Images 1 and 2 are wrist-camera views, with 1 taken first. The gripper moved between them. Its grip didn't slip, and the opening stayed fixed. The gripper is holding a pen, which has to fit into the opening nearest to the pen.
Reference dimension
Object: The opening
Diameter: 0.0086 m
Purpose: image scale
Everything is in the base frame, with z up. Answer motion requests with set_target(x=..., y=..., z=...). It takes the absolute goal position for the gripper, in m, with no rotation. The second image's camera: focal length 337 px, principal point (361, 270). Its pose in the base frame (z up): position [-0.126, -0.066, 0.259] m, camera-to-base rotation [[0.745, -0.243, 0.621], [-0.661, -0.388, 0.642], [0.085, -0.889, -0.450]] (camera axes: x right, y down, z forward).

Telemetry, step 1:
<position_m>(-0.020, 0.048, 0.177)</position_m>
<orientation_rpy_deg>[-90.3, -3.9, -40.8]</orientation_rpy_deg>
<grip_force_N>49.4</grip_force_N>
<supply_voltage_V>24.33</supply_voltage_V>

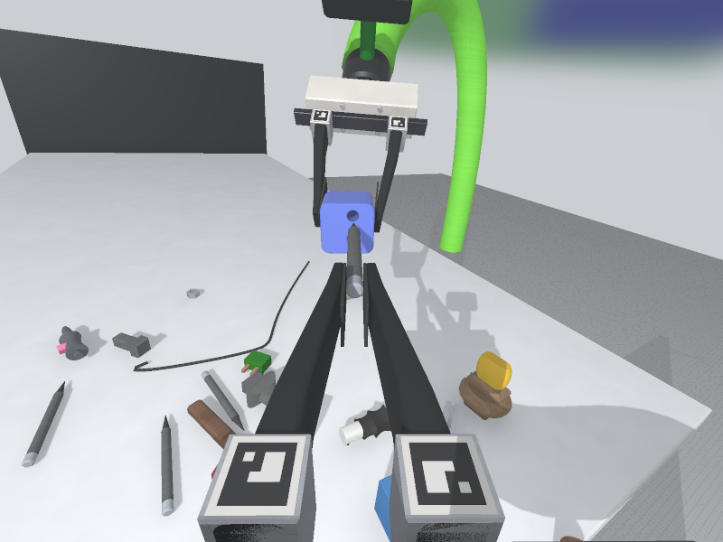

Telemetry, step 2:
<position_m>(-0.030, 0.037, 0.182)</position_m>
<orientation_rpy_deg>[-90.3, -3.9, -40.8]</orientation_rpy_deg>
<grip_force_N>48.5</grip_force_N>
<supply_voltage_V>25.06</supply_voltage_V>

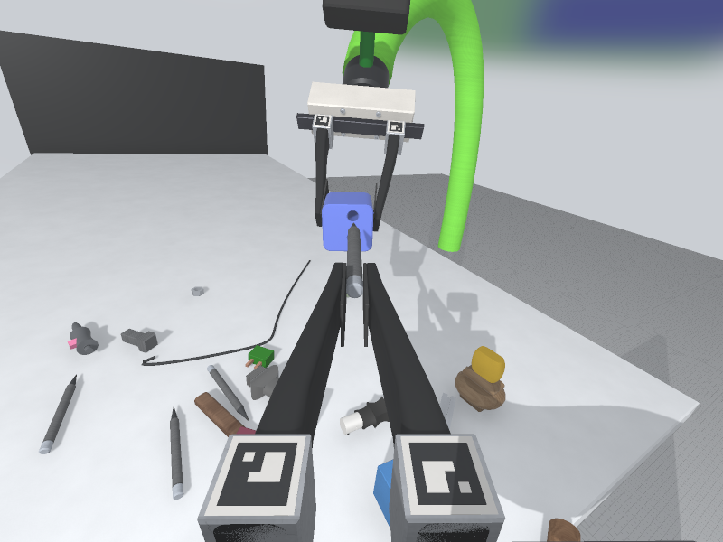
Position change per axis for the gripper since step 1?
(-0.010, -0.011, 0.005)
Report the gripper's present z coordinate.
0.182
